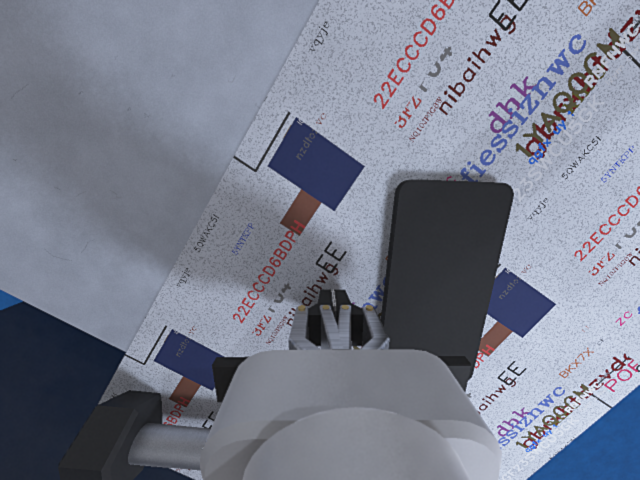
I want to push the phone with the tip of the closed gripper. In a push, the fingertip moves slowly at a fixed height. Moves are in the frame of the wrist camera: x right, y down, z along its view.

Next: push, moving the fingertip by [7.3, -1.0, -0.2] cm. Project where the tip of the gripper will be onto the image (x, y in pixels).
[429, 290]

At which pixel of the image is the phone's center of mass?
[436, 289]

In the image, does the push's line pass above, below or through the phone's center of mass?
Through it

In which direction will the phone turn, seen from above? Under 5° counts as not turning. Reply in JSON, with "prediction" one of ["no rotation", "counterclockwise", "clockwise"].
{"prediction": "no rotation"}
